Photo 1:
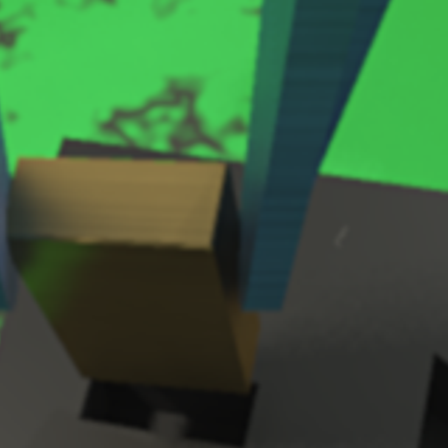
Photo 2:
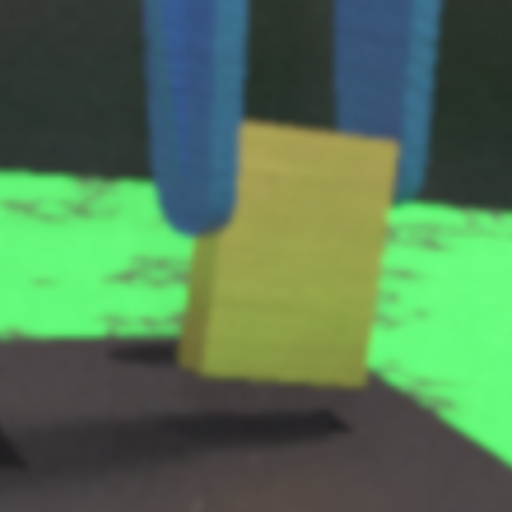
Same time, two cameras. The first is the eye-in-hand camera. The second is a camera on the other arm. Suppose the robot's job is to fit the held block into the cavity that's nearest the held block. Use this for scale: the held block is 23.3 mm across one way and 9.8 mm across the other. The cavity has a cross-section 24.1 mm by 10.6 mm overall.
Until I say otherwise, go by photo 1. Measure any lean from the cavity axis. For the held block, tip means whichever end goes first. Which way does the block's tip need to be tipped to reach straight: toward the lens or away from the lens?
Toward the lens, by 3°.

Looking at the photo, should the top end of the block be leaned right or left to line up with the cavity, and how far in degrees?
Right, 8°

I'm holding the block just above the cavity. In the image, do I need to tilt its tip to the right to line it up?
No

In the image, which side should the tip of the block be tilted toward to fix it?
Left

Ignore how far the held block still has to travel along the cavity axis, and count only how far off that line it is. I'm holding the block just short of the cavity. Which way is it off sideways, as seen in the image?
Right.

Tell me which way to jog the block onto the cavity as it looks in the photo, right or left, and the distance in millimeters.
Left, 1 millimeter

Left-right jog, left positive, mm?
1 mm

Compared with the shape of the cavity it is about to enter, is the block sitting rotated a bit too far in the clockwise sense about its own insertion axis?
No

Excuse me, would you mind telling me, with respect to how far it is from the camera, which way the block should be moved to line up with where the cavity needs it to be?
Nearer the camera

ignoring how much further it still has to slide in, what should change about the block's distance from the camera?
make it closer

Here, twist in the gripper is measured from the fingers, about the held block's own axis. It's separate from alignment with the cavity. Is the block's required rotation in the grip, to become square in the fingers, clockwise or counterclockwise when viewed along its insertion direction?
Counterclockwise
